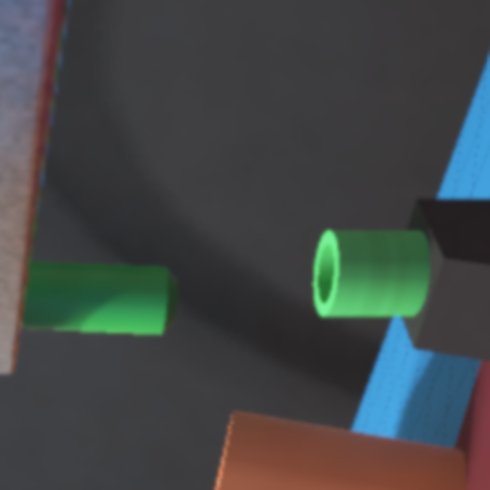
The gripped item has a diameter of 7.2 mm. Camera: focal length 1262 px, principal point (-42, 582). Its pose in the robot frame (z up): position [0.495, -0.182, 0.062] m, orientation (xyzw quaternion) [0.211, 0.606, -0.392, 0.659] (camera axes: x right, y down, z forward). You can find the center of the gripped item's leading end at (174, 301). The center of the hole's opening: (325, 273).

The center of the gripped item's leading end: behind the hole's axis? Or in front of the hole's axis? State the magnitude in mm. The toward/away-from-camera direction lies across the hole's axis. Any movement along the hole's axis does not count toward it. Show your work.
Tip at (174, 301), hole at (325, 273)
Gap along the axis ≈ 22.2 mm
Pushed straight in, it lands at (377, 301)
Its miss has a component of 53.1 px toward the viewer
Scale that way ≈ 2.57 px/mm
Offset = 53.1 / 2.57 = 20.7 mm
Answer: in front, 20.7 mm
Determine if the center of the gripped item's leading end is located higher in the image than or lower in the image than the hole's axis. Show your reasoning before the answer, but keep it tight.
Tip at (174, 301), hole at (325, 273)
Gap along the axis ≈ 22.2 mm
Pushed straight in, it lands at (377, 301)
Its miss has a component of 27.8 px toward the bottom of the picture
Scale that way ≈ 8.79 px/mm
Offset = 27.8 / 8.79 = 3.2 mm
Answer: lower
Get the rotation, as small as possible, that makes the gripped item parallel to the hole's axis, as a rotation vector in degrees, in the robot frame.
[-2, 1, 0]
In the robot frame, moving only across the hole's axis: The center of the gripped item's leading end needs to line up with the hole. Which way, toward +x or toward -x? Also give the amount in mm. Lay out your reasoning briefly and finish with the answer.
Move toward the bottom of the picture ≈ -3.2 mm, along [0.90, 0.42, -0.15]
Move away from the viewer ≈ 20.7 mm, along [0.44, -0.87, 0.22]
x: -3.2 × 0.9 + 20.7 × 0.44 = 6.2 mm
Answer: +x, 6.2 mm
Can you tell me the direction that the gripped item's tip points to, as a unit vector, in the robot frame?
[-0.02, -0.22, -0.98]
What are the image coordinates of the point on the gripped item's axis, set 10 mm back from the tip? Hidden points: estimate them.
(82, 297)
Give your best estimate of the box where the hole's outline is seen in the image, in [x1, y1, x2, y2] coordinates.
[317, 242, 334, 304]
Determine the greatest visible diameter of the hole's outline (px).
61 px
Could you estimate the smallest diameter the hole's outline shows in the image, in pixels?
17 px
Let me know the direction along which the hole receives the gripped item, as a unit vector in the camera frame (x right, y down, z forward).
[1.00, 0.00, 0.00]
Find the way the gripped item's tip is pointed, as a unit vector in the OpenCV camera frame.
[1.00, 0.05, -0.02]
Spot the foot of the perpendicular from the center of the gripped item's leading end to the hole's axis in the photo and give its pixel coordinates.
(147, 273)
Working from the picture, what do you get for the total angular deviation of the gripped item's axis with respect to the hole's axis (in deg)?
3°
